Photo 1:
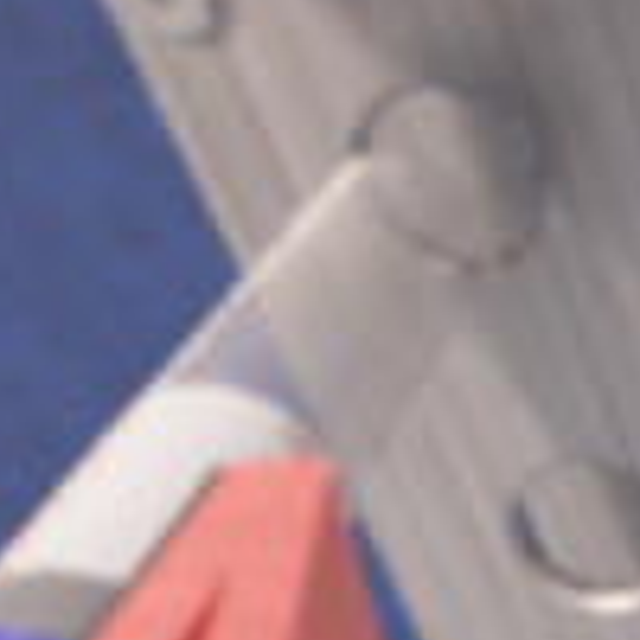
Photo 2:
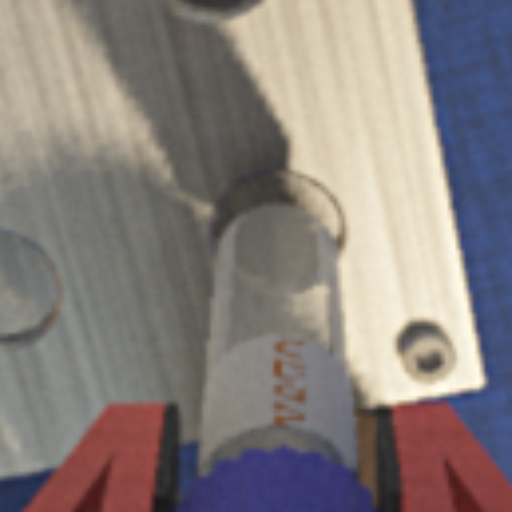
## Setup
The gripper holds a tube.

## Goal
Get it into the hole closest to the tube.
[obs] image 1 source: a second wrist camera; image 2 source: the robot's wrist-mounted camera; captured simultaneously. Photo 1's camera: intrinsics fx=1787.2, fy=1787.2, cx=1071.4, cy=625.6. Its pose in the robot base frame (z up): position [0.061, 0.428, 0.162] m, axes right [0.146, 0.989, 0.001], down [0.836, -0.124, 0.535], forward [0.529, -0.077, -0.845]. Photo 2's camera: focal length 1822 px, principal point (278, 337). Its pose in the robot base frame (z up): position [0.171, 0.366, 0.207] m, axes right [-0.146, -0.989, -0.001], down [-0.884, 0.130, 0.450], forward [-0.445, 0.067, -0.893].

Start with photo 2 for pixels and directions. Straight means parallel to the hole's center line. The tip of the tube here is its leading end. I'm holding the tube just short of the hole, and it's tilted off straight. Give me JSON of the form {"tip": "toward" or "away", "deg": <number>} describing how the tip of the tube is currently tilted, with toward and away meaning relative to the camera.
{"tip": "away", "deg": 4}
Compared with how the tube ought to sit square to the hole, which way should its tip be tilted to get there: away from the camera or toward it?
Toward it
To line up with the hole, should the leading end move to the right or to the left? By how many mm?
left, 0.1 mm
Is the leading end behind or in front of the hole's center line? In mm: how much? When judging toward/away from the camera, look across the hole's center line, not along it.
in front, 0.9 mm
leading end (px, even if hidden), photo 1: (414, 232)
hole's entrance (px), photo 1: (447, 181)
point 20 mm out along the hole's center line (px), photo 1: (355, 282)
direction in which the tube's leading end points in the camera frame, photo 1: [0.00, -0.59, 0.81]
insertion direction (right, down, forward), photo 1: [0.00, -0.53, 0.85]
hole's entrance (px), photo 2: (277, 234)
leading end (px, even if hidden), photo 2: (278, 258)
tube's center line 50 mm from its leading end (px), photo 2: (278, 494)
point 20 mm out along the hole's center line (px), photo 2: (277, 319)
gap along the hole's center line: 8.1 mm
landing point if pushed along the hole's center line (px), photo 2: (278, 226)
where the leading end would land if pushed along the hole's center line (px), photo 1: (448, 193)
